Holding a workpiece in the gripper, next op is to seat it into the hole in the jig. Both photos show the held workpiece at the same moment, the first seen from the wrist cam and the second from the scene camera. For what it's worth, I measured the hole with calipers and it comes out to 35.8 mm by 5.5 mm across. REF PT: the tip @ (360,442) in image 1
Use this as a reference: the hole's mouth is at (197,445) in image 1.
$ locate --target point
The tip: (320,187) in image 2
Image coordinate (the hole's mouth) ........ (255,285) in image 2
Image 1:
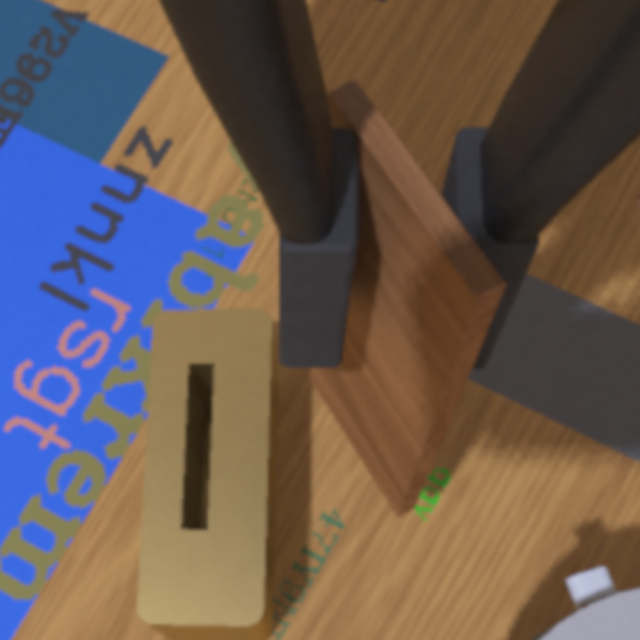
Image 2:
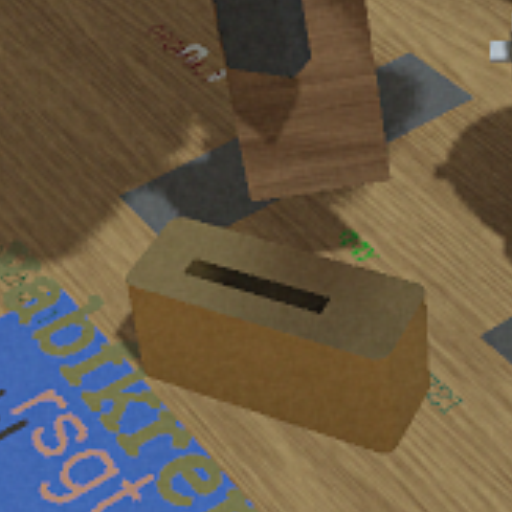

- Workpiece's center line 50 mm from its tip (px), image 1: (391,291)
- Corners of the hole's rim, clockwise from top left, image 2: (194,258), (331,298), (320,314), (182,273)
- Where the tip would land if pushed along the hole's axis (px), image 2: (321,198)
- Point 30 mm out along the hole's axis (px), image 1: (174,385)
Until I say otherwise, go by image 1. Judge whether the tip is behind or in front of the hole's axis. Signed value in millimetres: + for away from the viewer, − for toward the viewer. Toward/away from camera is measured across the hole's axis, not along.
-6.1
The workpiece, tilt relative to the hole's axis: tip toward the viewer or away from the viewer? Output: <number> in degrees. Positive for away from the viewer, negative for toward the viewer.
-4.8
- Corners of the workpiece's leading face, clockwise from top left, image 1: (309,379), (326,371), (414,509), (397,518)
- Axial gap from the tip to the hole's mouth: 3.5 mm
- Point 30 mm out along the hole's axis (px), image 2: (242,186)
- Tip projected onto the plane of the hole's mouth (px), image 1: (360,448)
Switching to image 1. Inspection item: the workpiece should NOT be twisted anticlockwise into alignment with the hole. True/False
True
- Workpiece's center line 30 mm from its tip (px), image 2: (302,83)
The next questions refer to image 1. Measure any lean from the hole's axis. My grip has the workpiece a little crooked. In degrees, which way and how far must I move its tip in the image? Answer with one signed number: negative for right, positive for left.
-3.3°
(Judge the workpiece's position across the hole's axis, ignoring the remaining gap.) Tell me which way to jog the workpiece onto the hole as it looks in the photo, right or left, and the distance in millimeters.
Left, 32.4 millimeters
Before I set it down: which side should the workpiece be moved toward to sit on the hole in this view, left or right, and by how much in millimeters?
Left, 32.4 millimeters
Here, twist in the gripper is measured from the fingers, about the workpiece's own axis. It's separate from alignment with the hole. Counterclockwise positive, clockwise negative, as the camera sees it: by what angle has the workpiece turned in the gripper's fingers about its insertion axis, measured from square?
30.5°
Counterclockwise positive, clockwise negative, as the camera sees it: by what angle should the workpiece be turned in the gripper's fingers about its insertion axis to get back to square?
-30.5°
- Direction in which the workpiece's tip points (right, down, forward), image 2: [0.15, 0.84, 0.52]
